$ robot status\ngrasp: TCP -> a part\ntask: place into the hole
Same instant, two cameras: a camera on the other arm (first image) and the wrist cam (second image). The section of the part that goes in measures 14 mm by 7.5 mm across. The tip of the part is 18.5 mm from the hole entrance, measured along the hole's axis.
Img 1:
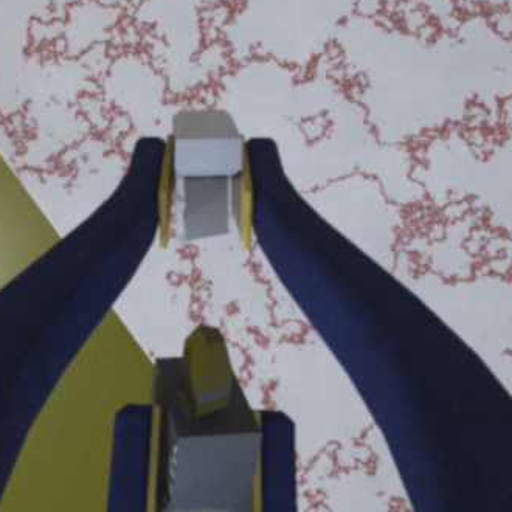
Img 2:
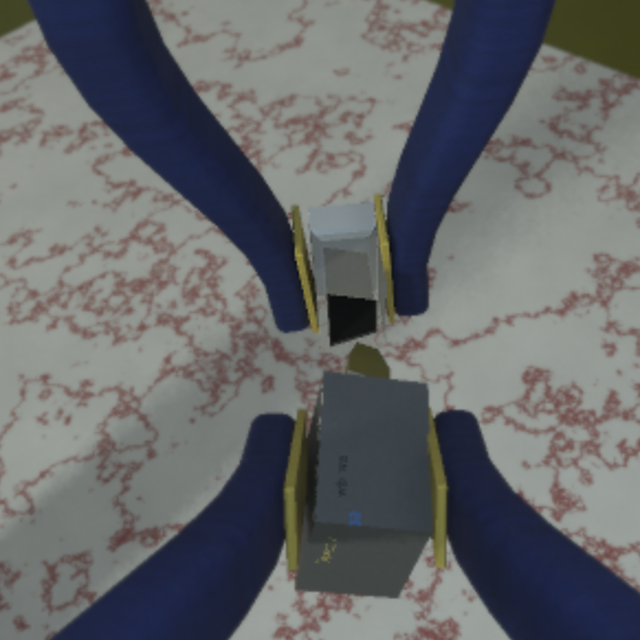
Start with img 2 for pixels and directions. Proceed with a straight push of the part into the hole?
Not yet. Tilt the part's rear end 8 degrees right, pivoting on its tip. Twist it 11 degrees counterclockwise, as seen from its rear end. Move the part 1.3 mm left and 12.5 mm farther from the camera. Then slide it straight in.
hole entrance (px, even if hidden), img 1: x=205, y=224
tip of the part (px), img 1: x=212, y=334
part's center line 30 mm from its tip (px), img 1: x=194, y=466
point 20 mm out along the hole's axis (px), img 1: x=206, y=309
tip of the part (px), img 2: x=364, y=355
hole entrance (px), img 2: x=352, y=319
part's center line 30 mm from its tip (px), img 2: x=360, y=511
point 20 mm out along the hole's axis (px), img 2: x=363, y=402
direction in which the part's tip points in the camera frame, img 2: [0.01, -0.76, 0.65]
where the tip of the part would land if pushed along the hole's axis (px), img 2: x=353, y=277
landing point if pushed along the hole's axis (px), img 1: x=212, y=248
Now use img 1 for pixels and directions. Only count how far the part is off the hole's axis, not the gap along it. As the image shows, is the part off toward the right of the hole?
Yes
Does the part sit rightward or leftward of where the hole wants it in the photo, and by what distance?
Rightward, 1.3 mm
